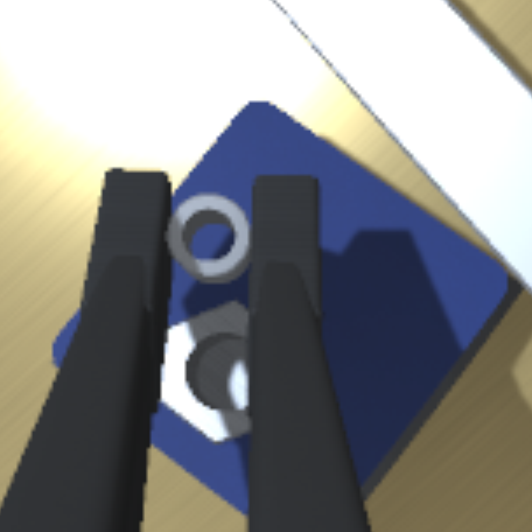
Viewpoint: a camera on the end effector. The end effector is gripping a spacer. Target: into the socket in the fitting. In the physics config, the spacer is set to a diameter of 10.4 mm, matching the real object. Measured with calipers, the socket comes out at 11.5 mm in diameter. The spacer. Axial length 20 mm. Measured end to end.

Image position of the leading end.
(215, 247)
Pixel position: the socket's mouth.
(225, 372)
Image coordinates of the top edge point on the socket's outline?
(225, 332)
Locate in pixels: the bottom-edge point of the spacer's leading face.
(214, 284)
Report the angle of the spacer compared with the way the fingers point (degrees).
45
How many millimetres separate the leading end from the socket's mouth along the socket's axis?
Can't tell exactly when looking along the axis: probably 5 to 26 mm. A look from the side would help.
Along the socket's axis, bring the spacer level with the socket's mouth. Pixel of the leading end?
(223, 256)
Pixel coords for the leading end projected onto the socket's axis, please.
(217, 368)
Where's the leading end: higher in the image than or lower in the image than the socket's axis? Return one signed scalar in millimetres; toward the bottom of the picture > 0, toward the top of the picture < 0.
-16.9
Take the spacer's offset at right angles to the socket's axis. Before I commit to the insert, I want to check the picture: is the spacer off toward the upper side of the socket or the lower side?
It's off toward the upper side in the picture.
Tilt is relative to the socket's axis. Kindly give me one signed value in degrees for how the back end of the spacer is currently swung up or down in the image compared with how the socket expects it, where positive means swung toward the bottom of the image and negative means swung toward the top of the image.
+4°
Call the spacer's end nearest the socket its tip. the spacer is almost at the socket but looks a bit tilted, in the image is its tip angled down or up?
its tip is angled up.
